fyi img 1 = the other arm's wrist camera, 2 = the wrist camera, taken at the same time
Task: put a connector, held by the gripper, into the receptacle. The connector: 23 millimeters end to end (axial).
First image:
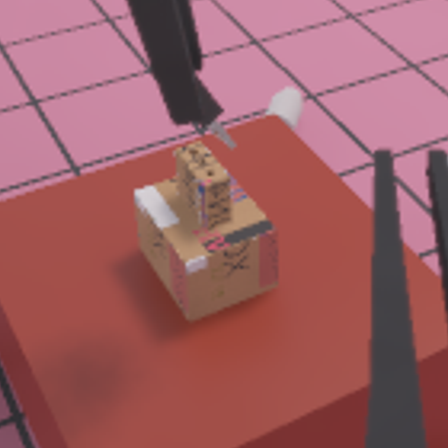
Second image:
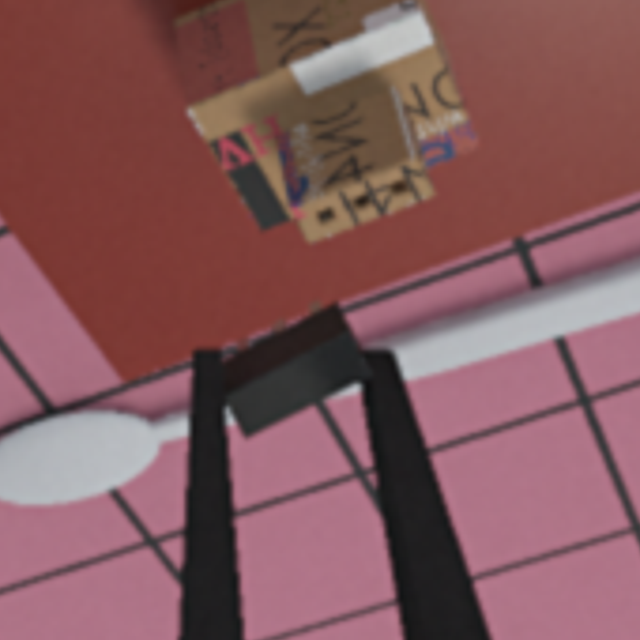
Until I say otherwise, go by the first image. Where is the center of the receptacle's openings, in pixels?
(202, 162)

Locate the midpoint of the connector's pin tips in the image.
(223, 138)

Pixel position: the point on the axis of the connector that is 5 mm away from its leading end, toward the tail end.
(212, 124)

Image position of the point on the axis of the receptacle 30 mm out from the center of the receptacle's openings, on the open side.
(196, 62)

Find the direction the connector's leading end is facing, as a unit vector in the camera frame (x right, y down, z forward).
[0.46, 0.68, 0.57]

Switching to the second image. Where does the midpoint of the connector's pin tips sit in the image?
(280, 325)

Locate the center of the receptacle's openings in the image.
(361, 202)

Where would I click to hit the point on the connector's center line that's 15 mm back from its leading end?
(290, 364)

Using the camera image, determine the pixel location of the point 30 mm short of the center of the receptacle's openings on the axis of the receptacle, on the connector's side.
(402, 372)

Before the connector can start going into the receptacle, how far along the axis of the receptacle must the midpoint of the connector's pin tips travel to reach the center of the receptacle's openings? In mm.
15.9 mm

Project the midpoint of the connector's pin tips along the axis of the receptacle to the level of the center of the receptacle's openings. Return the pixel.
(265, 239)

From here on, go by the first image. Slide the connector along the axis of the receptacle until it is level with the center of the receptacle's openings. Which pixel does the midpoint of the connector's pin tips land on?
(225, 190)

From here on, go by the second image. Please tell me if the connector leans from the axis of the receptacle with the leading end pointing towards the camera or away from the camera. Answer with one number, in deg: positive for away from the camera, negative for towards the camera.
29

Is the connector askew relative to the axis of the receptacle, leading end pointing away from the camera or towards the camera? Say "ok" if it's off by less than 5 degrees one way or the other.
away

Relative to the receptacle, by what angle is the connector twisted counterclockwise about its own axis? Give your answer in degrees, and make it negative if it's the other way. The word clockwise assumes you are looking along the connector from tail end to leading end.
2

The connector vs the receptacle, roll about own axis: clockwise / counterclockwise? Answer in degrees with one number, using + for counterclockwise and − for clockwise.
2

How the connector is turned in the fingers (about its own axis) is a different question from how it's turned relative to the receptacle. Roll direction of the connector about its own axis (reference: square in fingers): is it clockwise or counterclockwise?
counterclockwise

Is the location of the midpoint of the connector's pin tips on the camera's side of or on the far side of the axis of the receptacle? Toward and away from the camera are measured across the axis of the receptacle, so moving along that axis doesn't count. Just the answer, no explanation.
far side

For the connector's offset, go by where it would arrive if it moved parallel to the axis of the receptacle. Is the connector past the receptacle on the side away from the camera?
Yes
